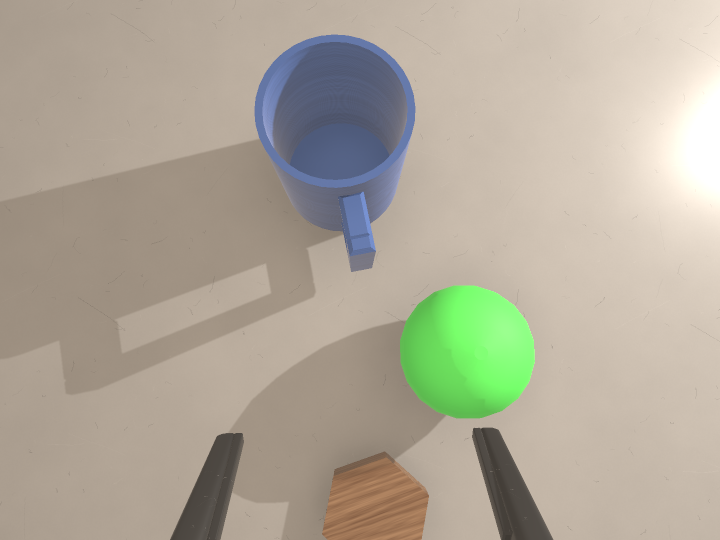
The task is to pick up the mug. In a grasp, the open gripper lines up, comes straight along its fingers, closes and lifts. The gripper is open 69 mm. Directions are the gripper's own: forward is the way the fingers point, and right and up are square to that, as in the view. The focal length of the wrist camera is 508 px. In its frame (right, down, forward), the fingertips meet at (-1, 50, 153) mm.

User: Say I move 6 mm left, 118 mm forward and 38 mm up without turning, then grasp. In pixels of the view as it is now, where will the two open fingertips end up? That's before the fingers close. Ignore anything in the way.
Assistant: (266, 189) and (412, 186)

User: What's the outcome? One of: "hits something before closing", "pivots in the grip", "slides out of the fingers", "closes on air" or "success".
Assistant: success
